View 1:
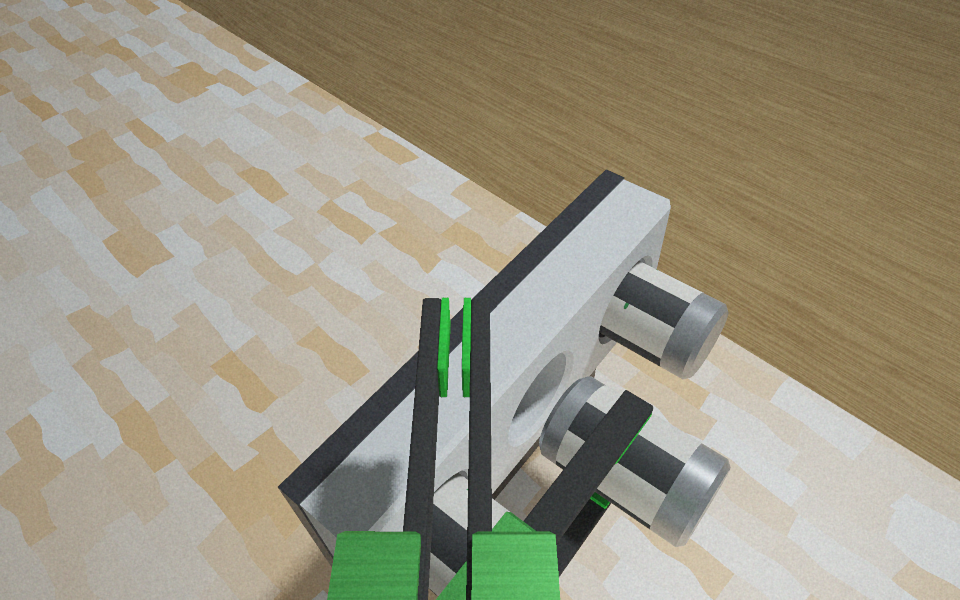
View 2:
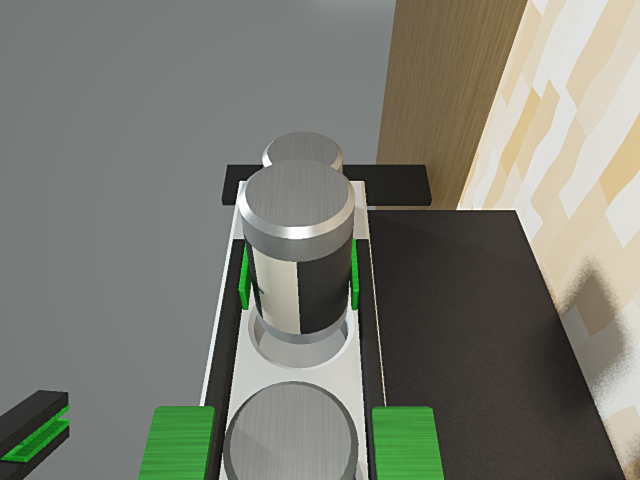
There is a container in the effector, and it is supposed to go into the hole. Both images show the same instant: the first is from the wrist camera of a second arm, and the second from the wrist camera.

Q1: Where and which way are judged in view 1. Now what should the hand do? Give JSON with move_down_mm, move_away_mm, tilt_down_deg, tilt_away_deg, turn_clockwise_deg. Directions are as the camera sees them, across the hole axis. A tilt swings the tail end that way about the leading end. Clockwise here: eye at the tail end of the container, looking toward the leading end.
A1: {"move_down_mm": -0.2, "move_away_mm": -0.6, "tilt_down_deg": 0, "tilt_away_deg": 0, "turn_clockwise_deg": 0}
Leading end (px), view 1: [563, 413]
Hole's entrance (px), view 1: [542, 398]
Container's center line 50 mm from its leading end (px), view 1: [690, 495]
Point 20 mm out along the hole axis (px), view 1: [588, 429]
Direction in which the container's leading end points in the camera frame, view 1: [-0.78, -0.46, 0.43]
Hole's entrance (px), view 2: [301, 321]
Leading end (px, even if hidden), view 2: [302, 307]
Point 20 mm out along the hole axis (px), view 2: [299, 289]
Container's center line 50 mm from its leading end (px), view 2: [297, 206]
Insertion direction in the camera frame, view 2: [0.00, 0.69, 0.73]
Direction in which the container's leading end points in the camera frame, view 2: [0.00, 0.69, 0.73]
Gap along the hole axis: 9.1 mm
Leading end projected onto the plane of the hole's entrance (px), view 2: [303, 321]
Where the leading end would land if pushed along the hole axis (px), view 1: [542, 399]
